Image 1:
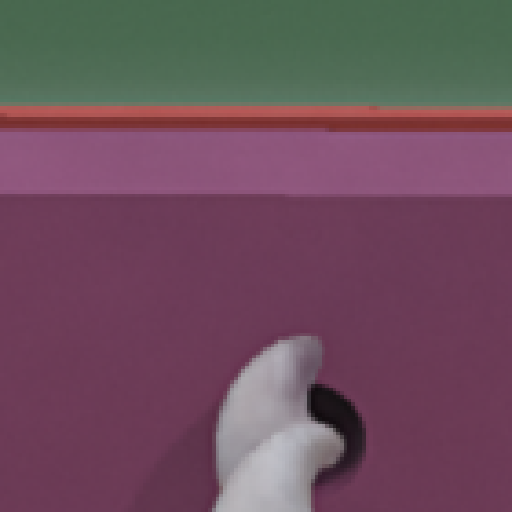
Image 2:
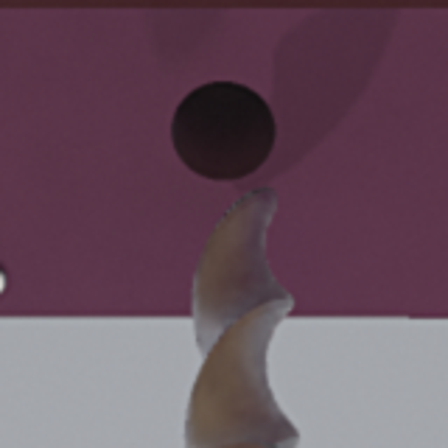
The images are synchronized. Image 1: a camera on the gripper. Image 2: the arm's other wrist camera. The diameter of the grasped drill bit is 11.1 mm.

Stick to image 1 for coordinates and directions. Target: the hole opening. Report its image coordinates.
(303, 442)
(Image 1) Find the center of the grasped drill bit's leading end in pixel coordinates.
(279, 383)
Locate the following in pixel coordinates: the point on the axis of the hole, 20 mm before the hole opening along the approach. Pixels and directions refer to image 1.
(305, 507)
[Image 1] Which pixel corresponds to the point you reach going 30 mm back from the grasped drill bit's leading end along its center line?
(279, 482)
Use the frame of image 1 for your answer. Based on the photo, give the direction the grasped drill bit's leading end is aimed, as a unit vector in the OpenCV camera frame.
[0.01, -0.36, 0.93]
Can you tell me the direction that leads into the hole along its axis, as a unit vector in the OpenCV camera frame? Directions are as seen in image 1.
[0.01, -0.36, 0.93]
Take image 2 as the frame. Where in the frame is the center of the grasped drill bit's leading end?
(243, 222)
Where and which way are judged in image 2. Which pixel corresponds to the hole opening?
(223, 131)
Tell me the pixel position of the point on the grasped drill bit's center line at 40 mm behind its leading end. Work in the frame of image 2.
(242, 394)
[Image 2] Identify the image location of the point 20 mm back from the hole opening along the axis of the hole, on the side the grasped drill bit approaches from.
(221, 202)
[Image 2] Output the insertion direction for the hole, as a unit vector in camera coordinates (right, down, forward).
[0.01, -0.58, 0.81]
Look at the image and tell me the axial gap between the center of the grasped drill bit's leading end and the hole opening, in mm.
7.5 mm
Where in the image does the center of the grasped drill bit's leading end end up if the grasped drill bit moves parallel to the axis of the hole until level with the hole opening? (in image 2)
(243, 196)
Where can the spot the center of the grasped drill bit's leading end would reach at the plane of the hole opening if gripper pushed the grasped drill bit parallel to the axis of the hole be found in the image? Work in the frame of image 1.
(279, 362)
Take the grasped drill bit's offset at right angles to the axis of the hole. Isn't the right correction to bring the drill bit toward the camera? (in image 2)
Yes
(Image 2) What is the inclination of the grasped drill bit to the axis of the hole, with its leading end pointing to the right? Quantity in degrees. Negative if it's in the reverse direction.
0
